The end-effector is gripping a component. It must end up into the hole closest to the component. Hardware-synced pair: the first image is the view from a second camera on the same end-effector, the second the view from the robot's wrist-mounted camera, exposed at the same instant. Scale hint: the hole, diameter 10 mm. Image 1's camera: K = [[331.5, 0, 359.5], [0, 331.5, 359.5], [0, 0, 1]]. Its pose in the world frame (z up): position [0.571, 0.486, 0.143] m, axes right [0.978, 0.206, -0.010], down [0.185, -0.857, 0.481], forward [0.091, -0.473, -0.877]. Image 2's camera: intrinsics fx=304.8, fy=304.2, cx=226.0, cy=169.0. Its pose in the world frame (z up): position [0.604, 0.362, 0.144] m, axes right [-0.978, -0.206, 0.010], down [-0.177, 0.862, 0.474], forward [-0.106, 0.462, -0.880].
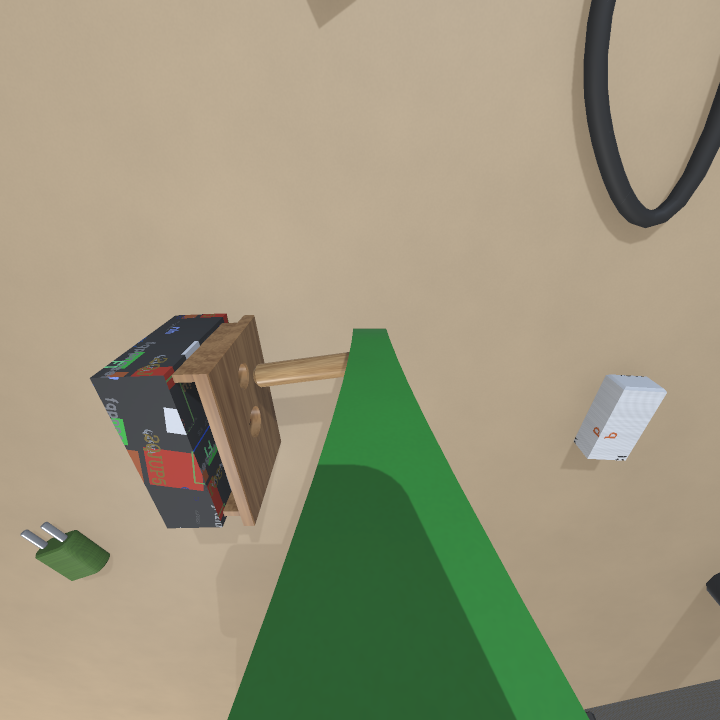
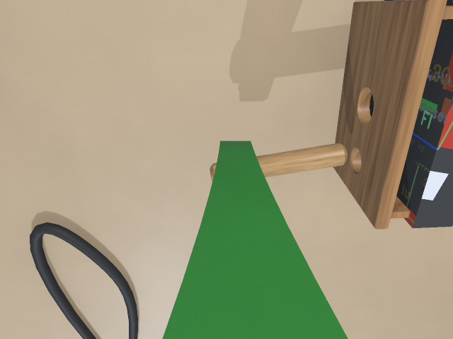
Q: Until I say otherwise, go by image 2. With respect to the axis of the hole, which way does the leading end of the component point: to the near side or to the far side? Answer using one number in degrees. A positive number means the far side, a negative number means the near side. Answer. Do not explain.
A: -1.9
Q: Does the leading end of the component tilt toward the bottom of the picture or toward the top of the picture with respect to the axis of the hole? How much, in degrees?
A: 6.6 degrees up
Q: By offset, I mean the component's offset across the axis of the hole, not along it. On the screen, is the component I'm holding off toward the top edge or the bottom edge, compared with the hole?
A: top
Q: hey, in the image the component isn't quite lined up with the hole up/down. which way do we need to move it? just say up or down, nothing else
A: down
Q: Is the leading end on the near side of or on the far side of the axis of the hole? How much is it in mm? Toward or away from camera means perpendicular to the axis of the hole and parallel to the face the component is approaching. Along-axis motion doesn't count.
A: 1.9 mm to the far side
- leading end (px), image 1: [256, 376]
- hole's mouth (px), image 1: [243, 376]
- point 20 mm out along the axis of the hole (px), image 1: [293, 374]
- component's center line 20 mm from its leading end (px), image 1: [303, 370]
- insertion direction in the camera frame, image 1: [-1.00, 0.04, 0.03]
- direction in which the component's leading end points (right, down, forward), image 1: [-0.99, 0.13, 0.11]
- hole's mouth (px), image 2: [355, 160]
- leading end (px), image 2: [344, 153]
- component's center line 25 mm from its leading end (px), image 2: [286, 162]
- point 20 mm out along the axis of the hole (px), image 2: [308, 162]
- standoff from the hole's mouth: 3.9 mm
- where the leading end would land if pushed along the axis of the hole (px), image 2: [353, 153]
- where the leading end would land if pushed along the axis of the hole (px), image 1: [247, 376]
